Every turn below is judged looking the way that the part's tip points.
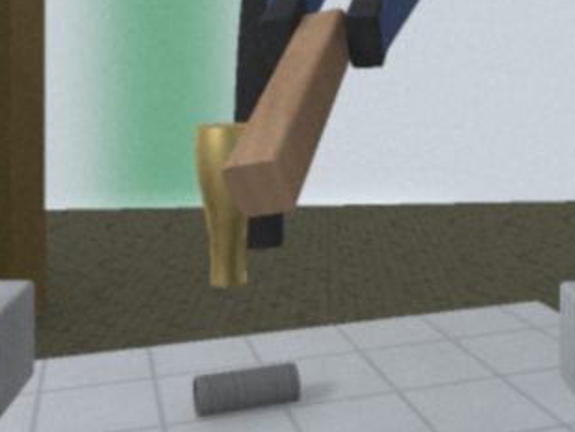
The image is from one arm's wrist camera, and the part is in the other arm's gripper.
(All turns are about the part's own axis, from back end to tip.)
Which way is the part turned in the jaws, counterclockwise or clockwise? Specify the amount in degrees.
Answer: clockwise, 12°
